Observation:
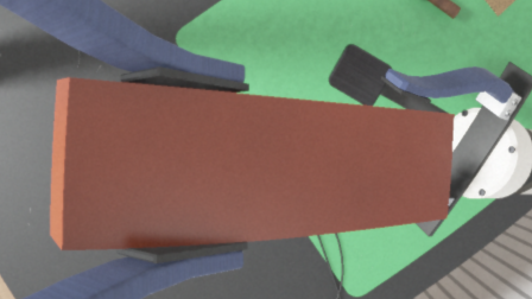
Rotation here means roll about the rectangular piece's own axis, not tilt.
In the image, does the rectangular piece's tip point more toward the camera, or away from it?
away

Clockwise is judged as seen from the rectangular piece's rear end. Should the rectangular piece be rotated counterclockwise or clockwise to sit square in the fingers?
counterclockwise

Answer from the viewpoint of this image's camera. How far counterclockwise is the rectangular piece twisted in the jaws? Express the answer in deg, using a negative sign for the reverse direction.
-6

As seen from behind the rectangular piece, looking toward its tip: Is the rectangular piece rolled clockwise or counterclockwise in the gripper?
clockwise
